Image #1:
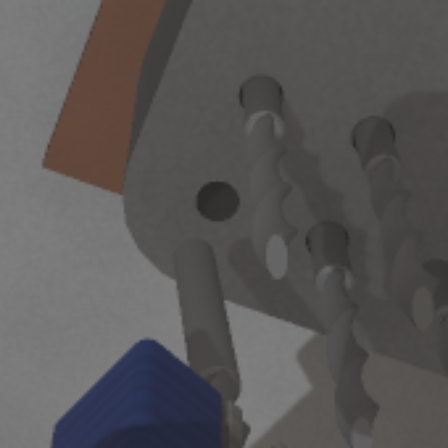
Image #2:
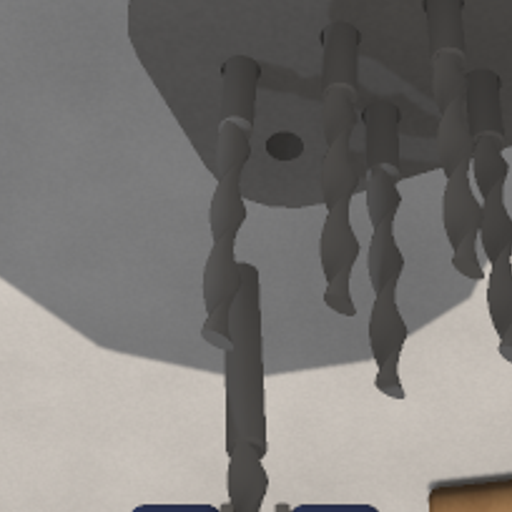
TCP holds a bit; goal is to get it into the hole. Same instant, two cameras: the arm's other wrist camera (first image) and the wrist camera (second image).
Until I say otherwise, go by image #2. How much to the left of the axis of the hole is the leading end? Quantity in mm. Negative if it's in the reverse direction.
4.0

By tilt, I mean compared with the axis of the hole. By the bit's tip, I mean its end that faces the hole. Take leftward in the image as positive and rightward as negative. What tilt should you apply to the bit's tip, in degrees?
-4°

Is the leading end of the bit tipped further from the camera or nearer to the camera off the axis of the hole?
Further
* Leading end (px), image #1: [193, 255]
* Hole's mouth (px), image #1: [217, 201]
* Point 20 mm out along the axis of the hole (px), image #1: [218, 285]
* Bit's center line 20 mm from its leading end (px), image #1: [213, 367]
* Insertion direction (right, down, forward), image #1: [0.00, -0.33, 0.94]
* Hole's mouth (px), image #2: [284, 146]
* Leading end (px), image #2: [240, 273]
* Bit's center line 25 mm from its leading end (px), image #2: [247, 466]
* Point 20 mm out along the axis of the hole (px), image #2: [278, 272]
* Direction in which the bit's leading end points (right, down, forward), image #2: [-0.05, -0.53, 0.84]
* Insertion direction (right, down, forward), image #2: [0.03, -0.57, 0.82]
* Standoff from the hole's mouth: 20.9 mm
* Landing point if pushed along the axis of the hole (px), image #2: [250, 140]
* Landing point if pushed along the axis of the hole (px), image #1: [195, 171]
